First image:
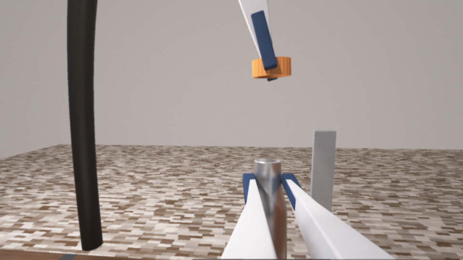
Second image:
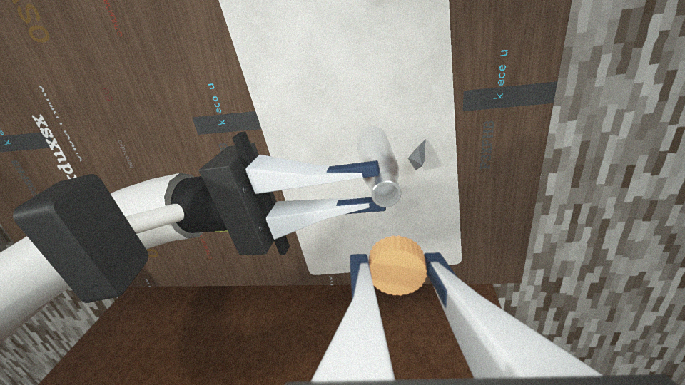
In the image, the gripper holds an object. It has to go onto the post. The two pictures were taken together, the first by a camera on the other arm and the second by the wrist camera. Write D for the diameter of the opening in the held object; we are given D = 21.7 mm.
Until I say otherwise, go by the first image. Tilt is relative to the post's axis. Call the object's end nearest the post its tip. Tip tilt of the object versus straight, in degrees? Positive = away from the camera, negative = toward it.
+7.4°

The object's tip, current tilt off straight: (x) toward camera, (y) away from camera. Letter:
y

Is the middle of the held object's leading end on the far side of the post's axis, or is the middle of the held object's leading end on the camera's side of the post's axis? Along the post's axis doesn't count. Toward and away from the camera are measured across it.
Camera's side

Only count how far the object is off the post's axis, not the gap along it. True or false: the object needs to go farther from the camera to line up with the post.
True
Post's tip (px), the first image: (267, 160)
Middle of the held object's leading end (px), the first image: (271, 76)
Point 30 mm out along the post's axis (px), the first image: (267, 120)
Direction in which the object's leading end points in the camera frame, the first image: [0.05, 0.99, 0.14]
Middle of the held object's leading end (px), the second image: (396, 258)
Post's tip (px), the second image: (386, 194)
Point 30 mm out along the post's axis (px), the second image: (393, 219)
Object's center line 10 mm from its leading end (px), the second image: (397, 271)
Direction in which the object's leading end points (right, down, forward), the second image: [0.12, -0.45, 0.89]
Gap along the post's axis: 61 mm
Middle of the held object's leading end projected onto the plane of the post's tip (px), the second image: (381, 198)
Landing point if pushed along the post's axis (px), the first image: (271, 161)
